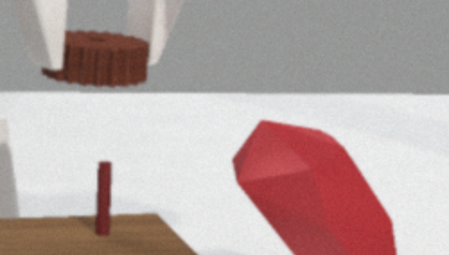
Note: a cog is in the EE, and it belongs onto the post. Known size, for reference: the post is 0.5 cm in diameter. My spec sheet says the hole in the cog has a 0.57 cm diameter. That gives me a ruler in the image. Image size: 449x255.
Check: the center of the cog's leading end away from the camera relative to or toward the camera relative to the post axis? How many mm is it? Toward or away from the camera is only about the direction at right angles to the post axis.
Hard to tell from this view: somewhere between 1.0 mm toward and 9.0 mm away. I'd look again from closer, or from another side.

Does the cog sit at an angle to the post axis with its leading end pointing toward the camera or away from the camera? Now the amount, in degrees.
Toward, 1°

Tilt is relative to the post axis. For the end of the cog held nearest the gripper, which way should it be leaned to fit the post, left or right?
left

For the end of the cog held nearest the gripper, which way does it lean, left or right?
right

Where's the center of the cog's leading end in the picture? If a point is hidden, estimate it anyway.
[94, 76]

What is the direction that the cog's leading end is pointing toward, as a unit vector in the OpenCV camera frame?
[-0.06, 0.98, 0.20]

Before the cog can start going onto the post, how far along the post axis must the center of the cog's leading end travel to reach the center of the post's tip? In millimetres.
28.6 mm

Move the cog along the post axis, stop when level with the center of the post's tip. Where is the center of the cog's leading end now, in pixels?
[90, 159]

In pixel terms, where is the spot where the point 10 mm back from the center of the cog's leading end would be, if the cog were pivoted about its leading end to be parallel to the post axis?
[95, 47]

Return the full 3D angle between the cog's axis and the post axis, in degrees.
3°
